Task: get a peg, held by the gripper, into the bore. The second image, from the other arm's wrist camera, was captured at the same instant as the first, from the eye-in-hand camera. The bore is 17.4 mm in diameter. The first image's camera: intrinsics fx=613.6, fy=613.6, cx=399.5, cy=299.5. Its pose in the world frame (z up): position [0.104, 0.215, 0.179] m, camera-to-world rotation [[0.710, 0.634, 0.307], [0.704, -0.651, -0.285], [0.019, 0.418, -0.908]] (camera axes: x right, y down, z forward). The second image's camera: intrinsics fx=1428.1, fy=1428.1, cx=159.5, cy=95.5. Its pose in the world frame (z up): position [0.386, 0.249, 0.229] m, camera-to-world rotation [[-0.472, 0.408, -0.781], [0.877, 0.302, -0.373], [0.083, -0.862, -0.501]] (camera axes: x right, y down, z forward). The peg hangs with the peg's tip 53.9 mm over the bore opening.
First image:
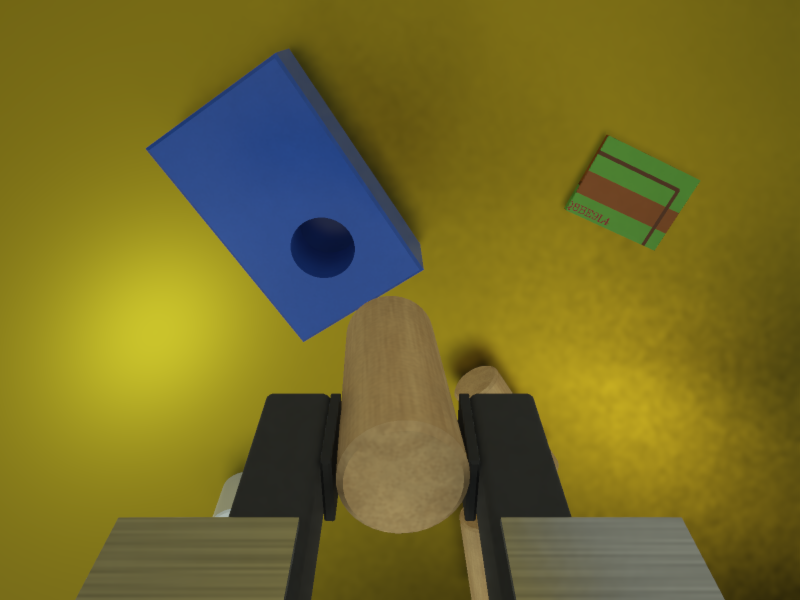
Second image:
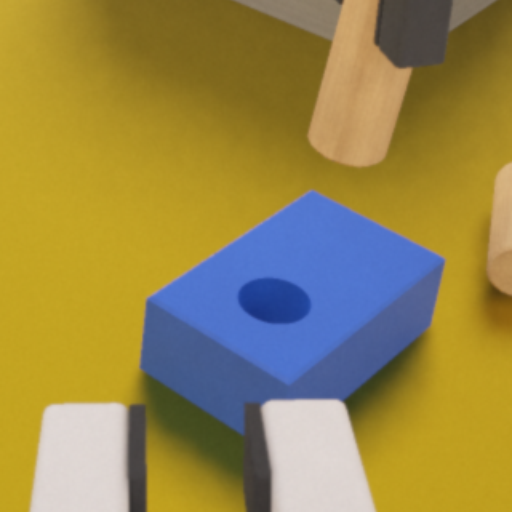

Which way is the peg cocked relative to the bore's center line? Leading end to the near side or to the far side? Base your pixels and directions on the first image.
Far side
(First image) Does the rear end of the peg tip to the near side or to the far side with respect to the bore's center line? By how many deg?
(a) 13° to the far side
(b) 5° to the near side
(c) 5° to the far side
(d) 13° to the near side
b
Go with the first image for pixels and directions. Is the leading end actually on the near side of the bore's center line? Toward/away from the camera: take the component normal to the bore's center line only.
Yes
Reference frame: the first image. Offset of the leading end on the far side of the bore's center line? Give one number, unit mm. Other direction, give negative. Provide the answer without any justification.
-4.8
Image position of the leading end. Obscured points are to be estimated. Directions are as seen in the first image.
(389, 334)
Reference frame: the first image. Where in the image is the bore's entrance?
(322, 248)
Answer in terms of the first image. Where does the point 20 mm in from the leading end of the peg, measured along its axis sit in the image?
(394, 384)
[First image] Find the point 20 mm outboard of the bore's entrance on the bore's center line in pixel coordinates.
(314, 276)
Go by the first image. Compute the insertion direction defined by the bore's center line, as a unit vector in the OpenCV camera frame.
[-0.02, -0.42, 0.91]
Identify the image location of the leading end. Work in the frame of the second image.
(346, 146)
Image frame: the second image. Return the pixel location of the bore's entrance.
(274, 300)
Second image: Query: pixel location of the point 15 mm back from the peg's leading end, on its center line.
(363, 84)
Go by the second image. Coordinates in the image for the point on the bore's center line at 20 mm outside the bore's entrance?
(285, 231)
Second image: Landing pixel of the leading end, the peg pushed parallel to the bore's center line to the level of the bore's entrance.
(310, 348)
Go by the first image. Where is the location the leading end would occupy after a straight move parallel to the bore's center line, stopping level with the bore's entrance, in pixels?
(389, 240)
